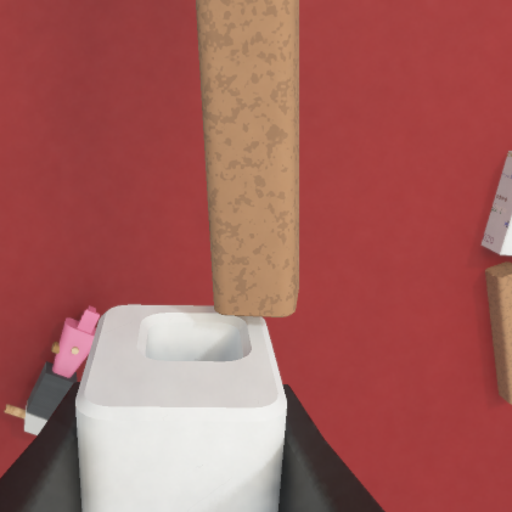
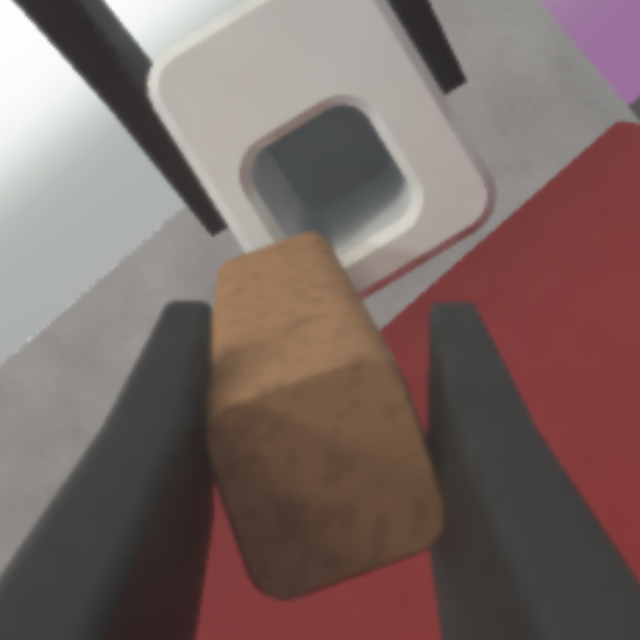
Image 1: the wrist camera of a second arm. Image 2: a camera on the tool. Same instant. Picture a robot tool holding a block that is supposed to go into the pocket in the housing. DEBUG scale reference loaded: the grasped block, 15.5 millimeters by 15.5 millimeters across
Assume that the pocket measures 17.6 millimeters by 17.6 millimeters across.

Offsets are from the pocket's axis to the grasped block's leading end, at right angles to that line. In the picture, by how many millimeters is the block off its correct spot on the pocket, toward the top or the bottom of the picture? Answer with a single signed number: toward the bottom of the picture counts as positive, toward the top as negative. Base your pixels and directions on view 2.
+14.5 mm

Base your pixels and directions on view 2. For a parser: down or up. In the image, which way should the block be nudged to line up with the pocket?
up

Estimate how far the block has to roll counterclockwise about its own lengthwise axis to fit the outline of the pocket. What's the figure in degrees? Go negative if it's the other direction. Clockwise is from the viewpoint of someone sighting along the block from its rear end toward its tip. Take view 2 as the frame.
+13

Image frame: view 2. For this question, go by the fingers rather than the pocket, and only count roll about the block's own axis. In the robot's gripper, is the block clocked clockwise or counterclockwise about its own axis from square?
Counterclockwise

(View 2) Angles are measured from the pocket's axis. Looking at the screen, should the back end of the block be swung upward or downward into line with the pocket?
downward

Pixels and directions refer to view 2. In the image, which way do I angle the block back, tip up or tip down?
Tip up
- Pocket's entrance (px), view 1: [194, 335]
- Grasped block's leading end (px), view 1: [257, 299]
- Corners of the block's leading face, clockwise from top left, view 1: [225, 282], [299, 284], [294, 318], [211, 316]
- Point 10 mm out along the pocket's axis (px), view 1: [195, 284]
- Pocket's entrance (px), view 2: [331, 186]
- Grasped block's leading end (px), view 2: [287, 301]
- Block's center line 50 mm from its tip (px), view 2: [304, 378]
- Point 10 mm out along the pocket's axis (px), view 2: [332, 198]
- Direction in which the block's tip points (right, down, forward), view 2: [-0.08, -0.02, 1.00]
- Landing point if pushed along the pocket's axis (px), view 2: [287, 295]
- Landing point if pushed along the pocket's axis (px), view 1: [256, 315]
